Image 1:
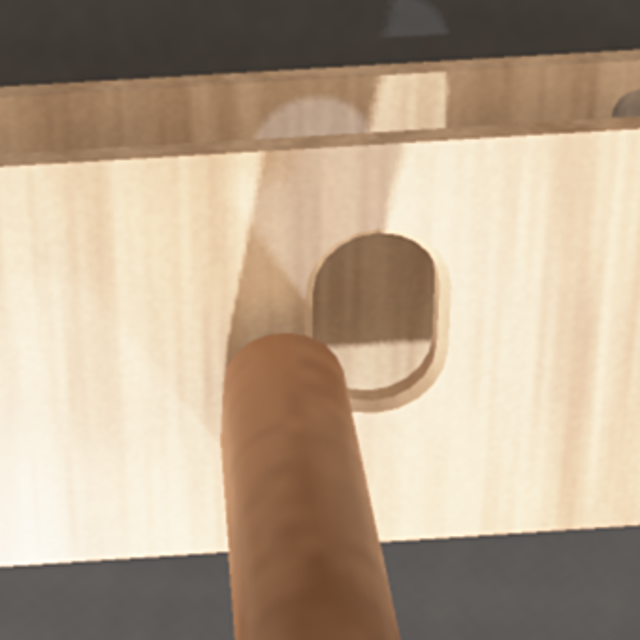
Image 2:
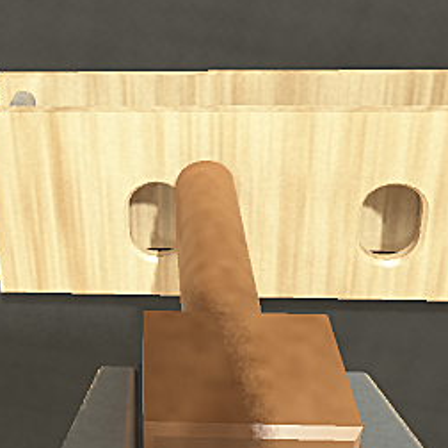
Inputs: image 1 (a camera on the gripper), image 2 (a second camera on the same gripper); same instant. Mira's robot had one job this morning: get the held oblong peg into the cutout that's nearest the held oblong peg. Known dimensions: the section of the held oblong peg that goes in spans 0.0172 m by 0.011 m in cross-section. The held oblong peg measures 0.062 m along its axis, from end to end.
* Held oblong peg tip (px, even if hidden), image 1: (281, 411)
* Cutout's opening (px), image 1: (377, 323)
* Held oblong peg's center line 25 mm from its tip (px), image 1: (307, 597)
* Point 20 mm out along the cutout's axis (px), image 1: (427, 455)
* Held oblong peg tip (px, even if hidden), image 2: (203, 198)
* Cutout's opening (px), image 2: (157, 223)
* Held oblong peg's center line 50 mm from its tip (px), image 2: (234, 420)
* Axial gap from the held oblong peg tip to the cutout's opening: 2.0 mm
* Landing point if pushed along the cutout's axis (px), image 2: (203, 191)
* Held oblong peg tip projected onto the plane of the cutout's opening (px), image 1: (278, 398)
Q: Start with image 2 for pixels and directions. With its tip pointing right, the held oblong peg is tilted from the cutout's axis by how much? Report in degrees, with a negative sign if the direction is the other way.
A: -4
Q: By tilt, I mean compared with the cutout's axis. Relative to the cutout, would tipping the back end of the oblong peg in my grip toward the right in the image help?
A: No
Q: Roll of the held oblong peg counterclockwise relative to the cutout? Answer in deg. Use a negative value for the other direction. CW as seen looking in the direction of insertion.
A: -3
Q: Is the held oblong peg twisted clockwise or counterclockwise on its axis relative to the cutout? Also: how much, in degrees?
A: Clockwise, 3°
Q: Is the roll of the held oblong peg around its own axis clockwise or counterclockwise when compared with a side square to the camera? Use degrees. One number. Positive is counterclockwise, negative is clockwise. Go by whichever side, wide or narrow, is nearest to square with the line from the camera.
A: -10
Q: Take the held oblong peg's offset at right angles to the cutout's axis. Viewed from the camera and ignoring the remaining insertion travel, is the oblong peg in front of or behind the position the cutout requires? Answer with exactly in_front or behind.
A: in_front
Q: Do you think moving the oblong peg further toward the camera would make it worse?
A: Yes
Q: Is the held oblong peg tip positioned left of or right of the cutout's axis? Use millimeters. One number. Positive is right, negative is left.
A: 8.8
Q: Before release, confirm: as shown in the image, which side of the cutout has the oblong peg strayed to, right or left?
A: Right
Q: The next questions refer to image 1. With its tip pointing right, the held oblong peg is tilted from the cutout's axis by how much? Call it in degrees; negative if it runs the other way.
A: 3
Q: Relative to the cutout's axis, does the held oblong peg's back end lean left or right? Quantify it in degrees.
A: Left, 3°
